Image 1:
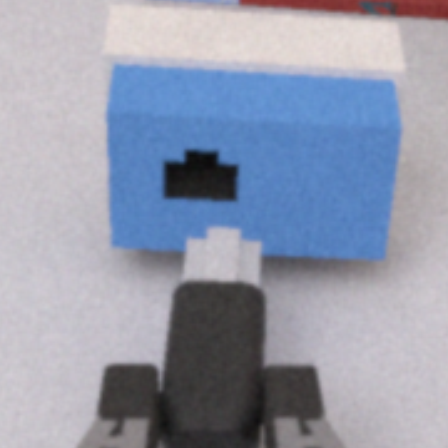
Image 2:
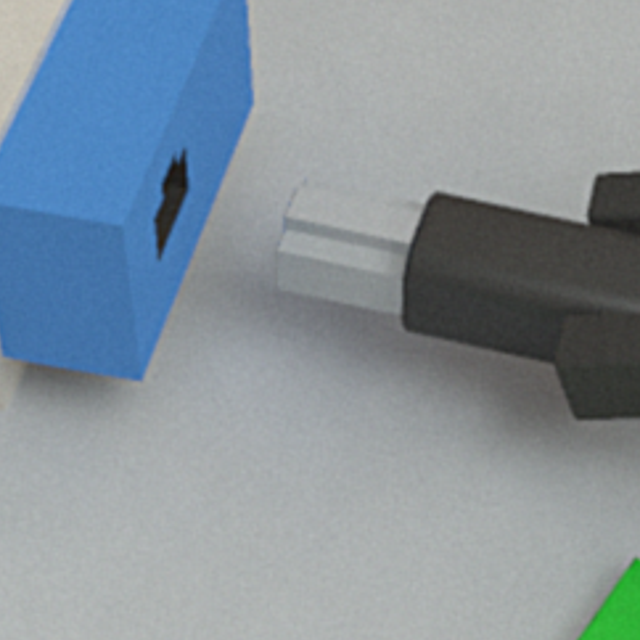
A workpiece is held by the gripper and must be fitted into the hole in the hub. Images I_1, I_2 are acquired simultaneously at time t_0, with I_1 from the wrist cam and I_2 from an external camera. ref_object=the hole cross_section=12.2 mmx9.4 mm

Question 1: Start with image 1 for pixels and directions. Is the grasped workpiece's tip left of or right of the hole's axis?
Right

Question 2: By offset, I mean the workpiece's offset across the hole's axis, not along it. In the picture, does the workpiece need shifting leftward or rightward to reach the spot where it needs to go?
It needs shifting leftward.

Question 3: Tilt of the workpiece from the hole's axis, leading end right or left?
Right

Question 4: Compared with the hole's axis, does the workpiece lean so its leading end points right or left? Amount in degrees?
Right, 2.0°

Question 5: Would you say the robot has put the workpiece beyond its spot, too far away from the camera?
Yes

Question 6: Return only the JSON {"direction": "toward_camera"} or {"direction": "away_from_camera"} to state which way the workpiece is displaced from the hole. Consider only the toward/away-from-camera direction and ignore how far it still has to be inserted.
{"direction": "away_from_camera"}

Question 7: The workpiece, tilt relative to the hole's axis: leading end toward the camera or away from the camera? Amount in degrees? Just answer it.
Toward, 1.5°

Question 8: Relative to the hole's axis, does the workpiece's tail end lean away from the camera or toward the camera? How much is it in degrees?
Away, 1.5°
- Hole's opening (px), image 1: [200, 181]
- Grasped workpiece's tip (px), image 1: [224, 255]
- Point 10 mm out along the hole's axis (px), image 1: [199, 215]
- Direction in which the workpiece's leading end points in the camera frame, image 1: [-0.01, -0.71, 0.70]
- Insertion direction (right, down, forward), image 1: [-0.05, -0.70, 0.71]
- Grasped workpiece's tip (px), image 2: [290, 232]
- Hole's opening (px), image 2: [171, 203]
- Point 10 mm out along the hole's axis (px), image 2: [258, 218]
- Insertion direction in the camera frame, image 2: [-0.98, -0.17, 0.05]
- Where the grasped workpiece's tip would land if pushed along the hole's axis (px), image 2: [186, 214]
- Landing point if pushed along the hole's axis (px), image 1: [225, 213]
